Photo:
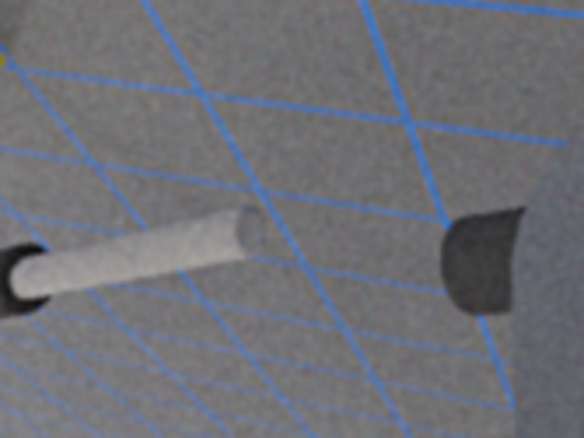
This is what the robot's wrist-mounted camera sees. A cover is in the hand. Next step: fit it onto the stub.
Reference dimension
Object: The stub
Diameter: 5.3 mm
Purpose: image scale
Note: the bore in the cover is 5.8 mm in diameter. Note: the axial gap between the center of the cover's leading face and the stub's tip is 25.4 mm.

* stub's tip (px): [250, 231]
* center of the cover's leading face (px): [470, 265]
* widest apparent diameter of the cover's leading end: 101 px
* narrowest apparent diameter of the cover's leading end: 62 px
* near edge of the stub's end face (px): [235, 233]
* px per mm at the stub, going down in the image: 9.5
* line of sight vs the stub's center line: 35.0 degrees
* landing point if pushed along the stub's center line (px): [317, 287]
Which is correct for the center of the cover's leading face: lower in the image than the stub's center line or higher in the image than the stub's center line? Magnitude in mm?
lower, 7.1 mm
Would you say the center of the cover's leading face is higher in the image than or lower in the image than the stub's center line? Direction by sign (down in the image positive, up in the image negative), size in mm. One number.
7.1
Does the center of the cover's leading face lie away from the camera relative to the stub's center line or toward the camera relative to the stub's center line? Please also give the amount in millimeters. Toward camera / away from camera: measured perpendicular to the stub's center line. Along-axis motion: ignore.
away, 8.6 mm
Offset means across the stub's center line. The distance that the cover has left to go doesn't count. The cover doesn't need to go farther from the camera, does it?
No, it doesn't.
